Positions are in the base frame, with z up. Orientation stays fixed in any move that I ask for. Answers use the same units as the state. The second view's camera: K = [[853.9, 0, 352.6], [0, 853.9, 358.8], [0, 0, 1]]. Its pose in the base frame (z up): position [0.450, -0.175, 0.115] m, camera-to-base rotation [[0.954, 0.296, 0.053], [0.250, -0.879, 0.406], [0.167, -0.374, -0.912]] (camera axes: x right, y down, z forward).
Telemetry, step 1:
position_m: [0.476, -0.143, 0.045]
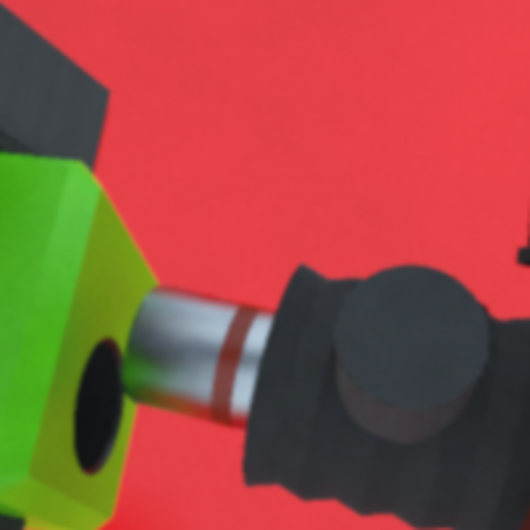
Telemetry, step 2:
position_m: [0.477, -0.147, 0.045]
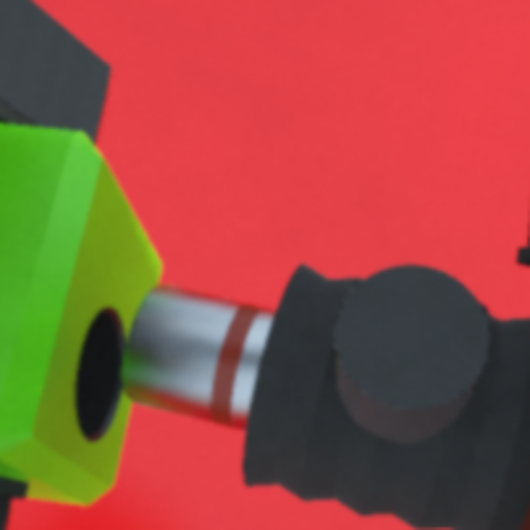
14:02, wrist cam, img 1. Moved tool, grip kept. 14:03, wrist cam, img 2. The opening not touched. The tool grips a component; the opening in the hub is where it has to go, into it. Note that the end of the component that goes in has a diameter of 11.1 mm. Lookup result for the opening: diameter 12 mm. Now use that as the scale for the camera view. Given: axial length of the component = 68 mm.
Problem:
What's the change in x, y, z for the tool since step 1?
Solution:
[0.001, -0.004, 0.000]
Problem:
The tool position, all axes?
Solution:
[0.477, -0.147, 0.045]
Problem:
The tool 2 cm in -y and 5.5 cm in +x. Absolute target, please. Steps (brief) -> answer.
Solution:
Now at [0.477, -0.147, 0.045]
Move by [0.055, -0.020, 0.000]
x: 0.477 + 0.055 = 0.532
y: -0.147 - 0.020 = -0.167
z: 0.045 + 0.000 = 0.045
Answer: [0.532, -0.167, 0.045]
